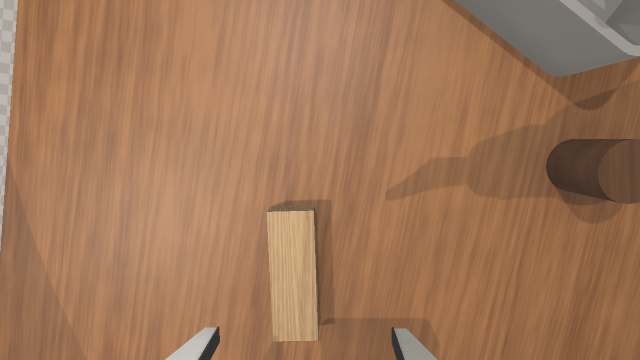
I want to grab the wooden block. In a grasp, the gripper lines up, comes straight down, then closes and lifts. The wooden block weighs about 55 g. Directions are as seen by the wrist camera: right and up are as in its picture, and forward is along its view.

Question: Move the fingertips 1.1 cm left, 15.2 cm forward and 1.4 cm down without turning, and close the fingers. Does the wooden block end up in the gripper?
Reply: Yes.

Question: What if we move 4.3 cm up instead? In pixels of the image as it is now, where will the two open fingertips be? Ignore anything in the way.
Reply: (219, 230) and (391, 230)
